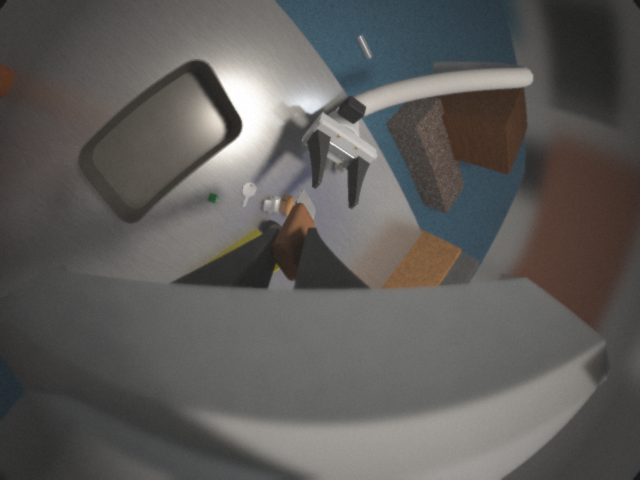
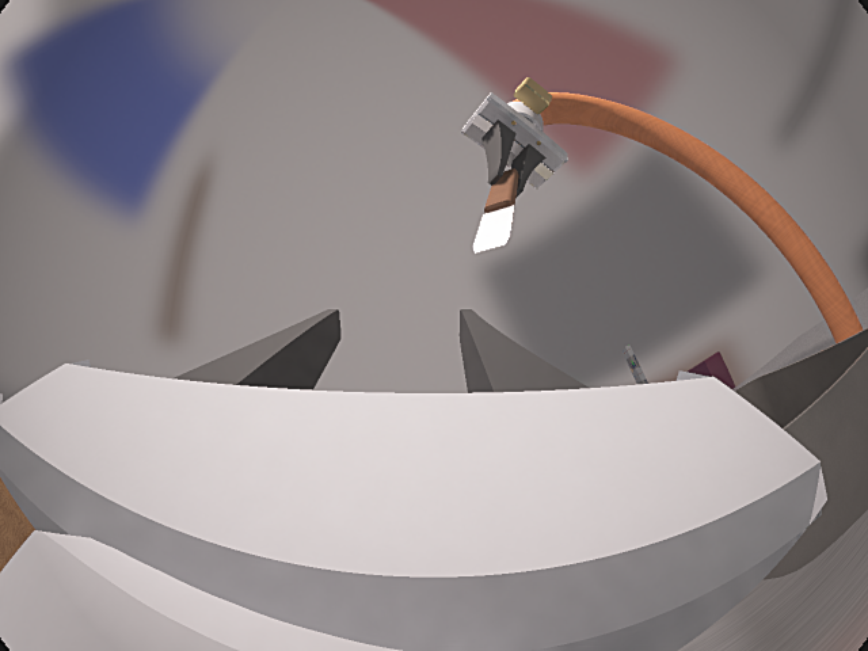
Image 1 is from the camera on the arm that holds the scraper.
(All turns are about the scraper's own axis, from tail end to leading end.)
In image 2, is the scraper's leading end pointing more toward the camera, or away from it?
toward

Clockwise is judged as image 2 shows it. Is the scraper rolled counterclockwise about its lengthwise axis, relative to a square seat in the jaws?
no
